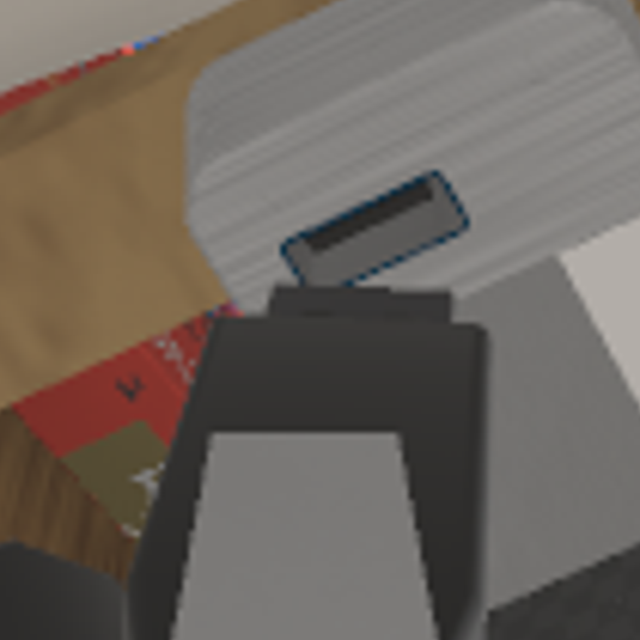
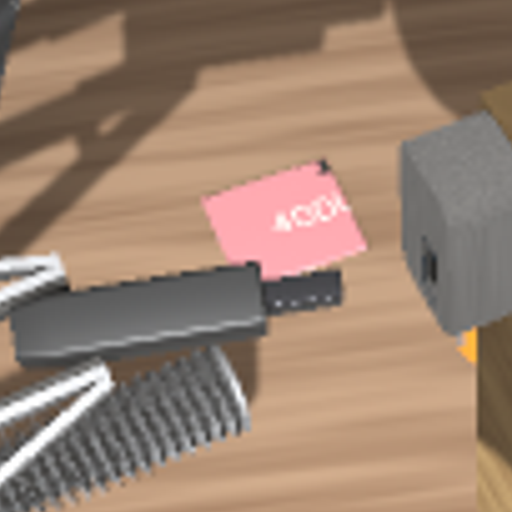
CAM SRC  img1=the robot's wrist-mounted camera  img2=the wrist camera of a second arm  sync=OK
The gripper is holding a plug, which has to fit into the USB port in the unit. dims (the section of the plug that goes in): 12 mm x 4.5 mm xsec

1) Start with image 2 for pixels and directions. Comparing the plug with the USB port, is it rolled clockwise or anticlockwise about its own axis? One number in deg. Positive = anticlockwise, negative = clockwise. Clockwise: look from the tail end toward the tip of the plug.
-28
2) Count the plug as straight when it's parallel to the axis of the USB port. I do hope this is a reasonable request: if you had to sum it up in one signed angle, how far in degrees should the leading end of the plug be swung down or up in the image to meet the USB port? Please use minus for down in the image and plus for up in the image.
+13°
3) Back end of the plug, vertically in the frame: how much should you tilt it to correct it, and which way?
13°, down
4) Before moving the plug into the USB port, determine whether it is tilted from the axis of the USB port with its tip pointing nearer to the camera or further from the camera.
Nearer
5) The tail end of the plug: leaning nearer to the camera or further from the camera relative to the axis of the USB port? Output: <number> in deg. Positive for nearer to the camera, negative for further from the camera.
-8
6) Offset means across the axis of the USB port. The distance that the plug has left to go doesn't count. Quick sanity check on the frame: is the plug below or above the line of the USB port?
Above
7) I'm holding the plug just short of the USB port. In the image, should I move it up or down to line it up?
down
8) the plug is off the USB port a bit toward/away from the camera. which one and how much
away, 2 mm
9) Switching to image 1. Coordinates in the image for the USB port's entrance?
x=375, y=235
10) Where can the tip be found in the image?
x=362, y=318
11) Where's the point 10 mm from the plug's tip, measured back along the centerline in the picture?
x=352, y=381
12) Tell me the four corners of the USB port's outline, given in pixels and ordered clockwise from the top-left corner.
x=283, y=246, x=436, y=174, x=466, y=225, x=314, y=296
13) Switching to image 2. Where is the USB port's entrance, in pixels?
x=429, y=270
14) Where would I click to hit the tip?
x=341, y=287
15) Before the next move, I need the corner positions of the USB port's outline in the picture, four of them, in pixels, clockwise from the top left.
x=422, y=235, x=435, y=258, x=436, y=303, x=423, y=281
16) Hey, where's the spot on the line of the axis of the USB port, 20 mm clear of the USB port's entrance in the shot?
x=311, y=317
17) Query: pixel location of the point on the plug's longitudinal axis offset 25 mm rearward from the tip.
x=181, y=312
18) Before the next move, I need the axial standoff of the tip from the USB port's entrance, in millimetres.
14 mm
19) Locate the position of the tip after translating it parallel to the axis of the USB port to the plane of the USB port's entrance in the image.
x=420, y=255
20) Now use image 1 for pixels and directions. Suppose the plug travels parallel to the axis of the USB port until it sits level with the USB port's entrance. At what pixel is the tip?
x=352, y=201
